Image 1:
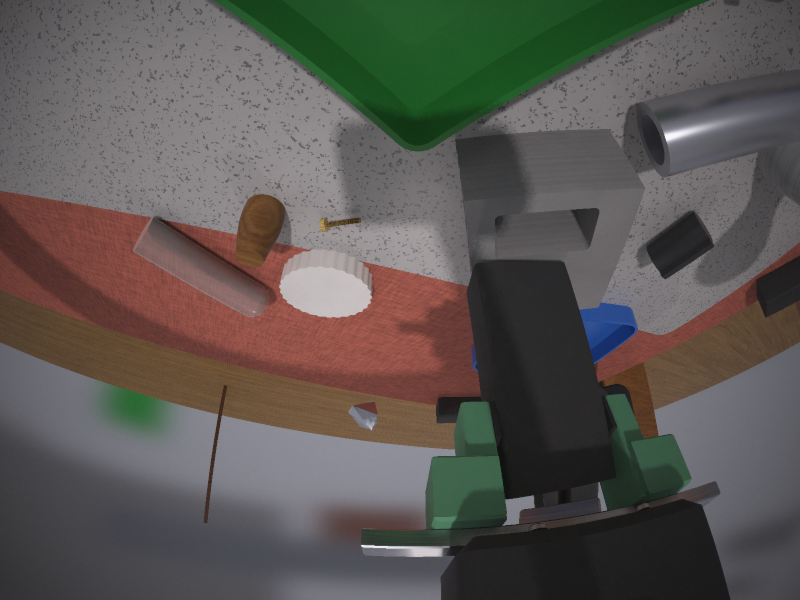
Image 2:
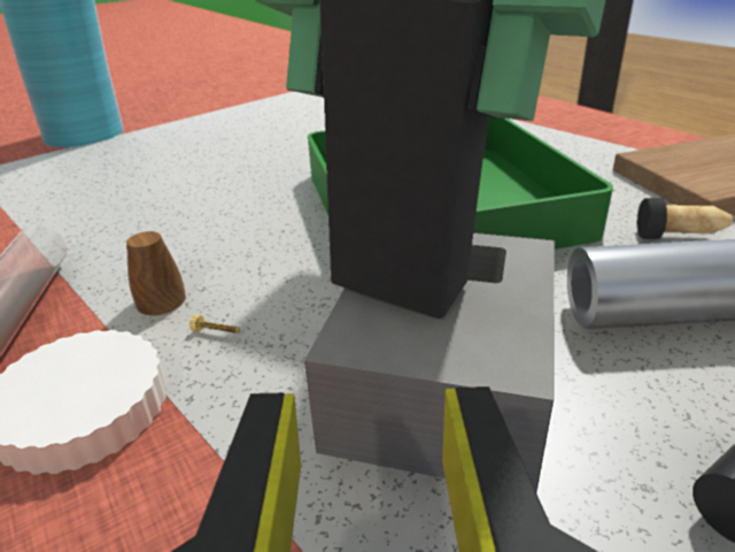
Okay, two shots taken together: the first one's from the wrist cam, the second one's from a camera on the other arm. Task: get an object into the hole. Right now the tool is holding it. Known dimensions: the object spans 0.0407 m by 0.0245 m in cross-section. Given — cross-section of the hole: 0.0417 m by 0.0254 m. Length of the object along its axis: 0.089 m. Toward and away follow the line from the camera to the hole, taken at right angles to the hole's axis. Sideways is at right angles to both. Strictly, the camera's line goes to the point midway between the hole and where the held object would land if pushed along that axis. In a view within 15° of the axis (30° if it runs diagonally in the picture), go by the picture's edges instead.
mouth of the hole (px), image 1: [546, 233]
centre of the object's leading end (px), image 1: [515, 278]
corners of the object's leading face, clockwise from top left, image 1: [475, 262], [566, 261], [547, 291], [465, 294]
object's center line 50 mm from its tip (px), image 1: [538, 388]
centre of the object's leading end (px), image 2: [399, 280]
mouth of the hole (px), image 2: [446, 259]
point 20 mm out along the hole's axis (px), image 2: [448, 209]
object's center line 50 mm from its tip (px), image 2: [405, 138]
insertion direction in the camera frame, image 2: [0.03, 0.85, 0.53]
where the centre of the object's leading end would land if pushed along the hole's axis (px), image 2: [399, 289]
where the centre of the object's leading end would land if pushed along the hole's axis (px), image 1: [513, 271]
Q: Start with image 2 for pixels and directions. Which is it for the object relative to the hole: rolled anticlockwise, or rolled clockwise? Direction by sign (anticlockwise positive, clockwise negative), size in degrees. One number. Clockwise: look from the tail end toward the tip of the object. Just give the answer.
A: -13
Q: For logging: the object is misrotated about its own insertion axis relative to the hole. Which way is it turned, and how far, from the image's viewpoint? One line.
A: clockwise 13 degrees
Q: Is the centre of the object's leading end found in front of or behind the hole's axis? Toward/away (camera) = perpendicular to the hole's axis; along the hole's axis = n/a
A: in front
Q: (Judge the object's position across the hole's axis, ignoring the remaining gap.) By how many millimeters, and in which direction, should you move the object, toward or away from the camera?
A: 20.9 mm away from the camera
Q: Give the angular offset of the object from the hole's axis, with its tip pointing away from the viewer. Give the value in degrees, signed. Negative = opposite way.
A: 3
